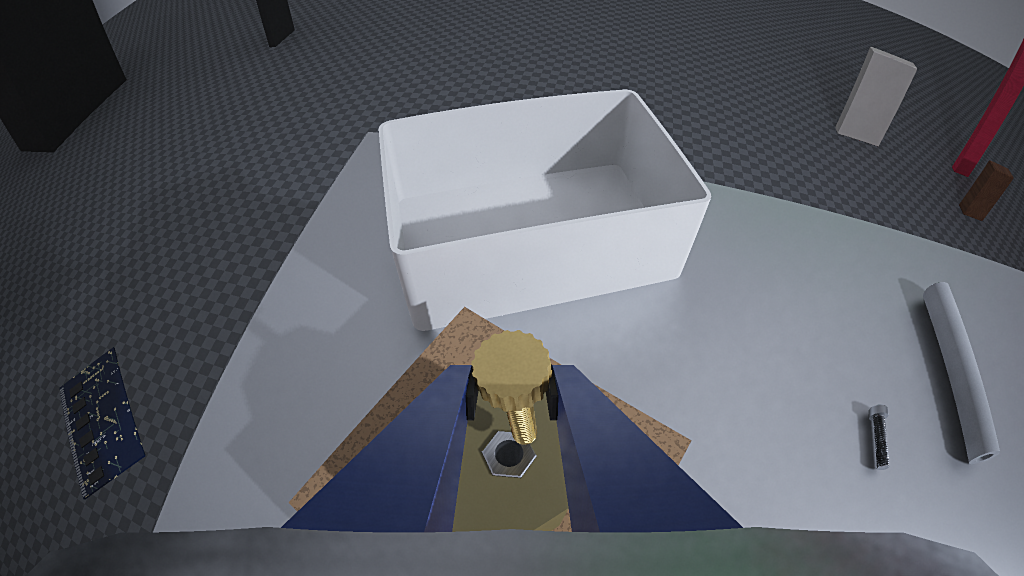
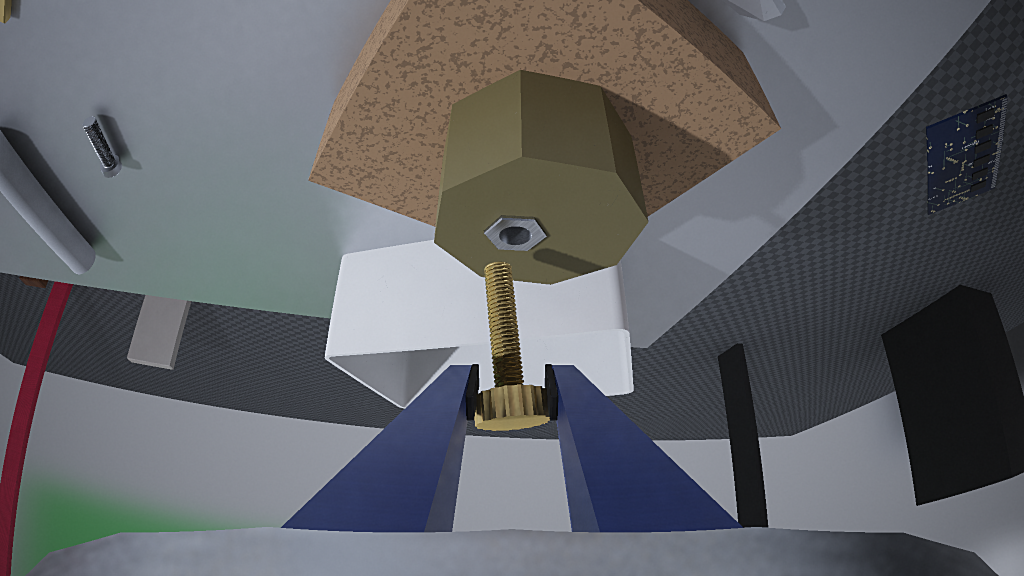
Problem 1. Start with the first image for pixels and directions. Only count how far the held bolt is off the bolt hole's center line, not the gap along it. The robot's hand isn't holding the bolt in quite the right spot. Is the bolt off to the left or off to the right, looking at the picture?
It's off to the right.

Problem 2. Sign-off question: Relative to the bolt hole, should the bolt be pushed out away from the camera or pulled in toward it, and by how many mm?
In toward the camera, 4 mm

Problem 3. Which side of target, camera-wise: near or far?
Far.

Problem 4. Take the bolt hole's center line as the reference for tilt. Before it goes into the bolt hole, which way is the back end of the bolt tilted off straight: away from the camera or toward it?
The back end is tilted 3° away from the camera.

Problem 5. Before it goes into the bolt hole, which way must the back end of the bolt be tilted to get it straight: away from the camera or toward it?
The back end must be tilted 3° toward the camera.

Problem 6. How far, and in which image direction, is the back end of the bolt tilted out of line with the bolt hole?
6° to the left
